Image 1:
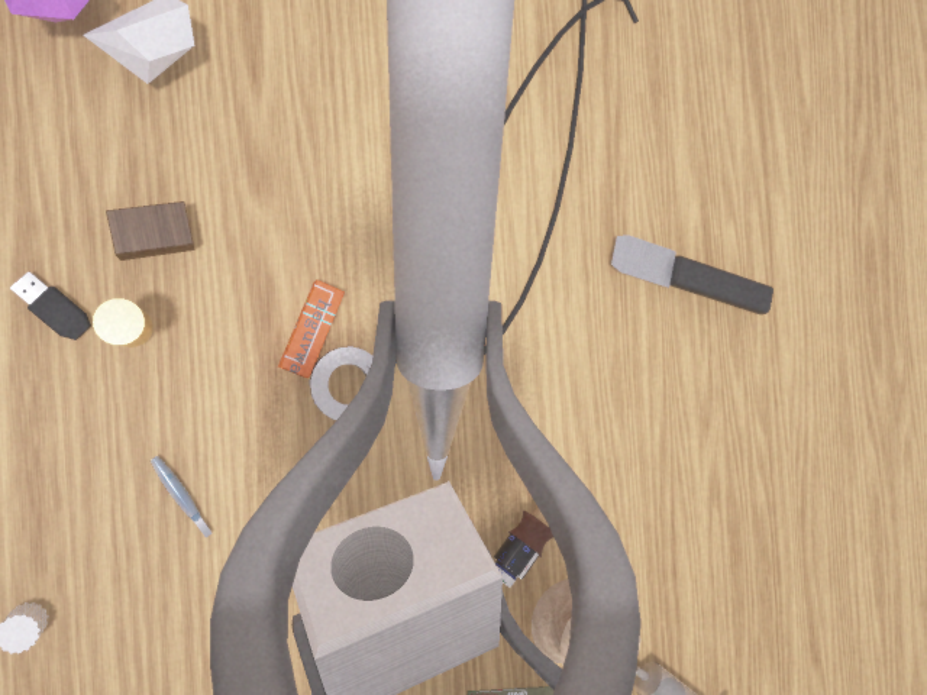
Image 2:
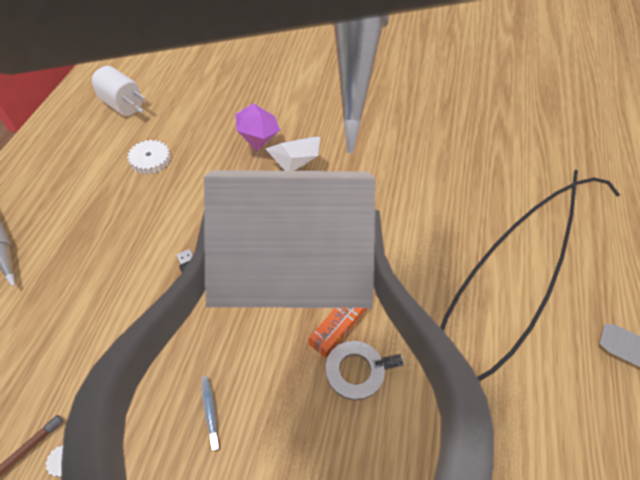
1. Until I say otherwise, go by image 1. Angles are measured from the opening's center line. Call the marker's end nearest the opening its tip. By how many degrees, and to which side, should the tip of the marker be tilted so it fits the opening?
3° to the right
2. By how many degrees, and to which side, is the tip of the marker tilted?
3° to the left
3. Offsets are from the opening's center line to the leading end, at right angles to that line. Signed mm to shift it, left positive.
17.8 mm
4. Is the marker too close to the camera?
No.
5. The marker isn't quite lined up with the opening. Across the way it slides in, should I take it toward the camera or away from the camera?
toward
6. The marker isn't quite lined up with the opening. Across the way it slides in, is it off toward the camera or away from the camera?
away
